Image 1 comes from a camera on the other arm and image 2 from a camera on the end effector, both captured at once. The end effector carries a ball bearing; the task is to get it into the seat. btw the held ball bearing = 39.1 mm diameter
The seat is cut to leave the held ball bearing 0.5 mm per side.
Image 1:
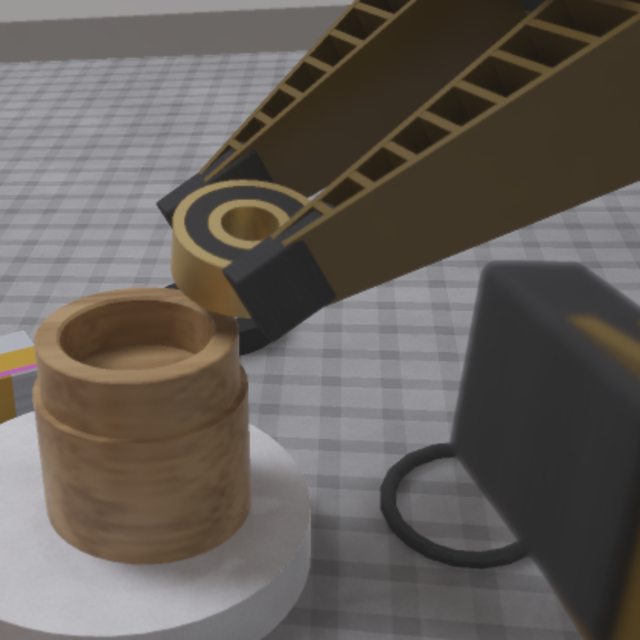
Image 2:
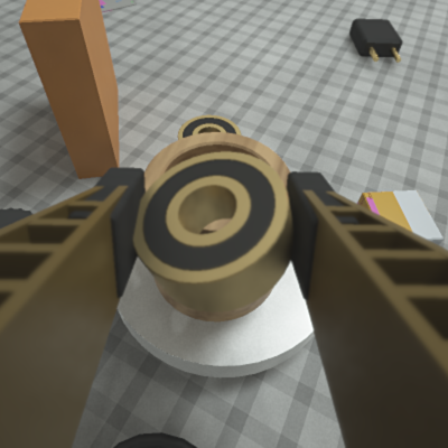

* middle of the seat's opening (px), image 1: x=135, y=330
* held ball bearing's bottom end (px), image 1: x=245, y=268
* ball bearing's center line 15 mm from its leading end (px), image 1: x=250, y=223
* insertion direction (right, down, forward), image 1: [0.10, 0.90, 0.41]
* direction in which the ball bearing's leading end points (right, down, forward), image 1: [0.04, 0.77, 0.64]
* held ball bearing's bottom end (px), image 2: x=222, y=241
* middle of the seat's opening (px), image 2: x=218, y=181
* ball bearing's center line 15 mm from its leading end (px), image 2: x=207, y=208
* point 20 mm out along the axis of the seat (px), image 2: x=219, y=138
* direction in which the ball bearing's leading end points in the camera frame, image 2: [0.23, 0.65, 0.72]
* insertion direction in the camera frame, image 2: [-0.04, 0.67, 0.74]
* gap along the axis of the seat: 11 mm
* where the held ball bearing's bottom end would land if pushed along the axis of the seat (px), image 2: x=221, y=261
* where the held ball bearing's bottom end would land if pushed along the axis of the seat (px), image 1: x=246, y=306

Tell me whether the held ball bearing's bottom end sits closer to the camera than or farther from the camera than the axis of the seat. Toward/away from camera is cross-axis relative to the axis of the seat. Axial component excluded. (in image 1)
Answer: farther

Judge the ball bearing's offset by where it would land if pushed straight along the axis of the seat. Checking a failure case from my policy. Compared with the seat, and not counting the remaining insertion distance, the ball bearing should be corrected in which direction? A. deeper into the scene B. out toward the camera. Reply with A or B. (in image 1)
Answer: B

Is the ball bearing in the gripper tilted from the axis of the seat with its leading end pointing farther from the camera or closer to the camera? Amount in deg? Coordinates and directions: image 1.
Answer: farther, 15°

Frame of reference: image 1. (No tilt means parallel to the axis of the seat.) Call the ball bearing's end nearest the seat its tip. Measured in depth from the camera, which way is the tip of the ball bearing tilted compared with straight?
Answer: Away from the camera

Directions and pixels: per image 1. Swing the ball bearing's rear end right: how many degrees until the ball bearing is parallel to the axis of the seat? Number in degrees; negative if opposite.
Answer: -5
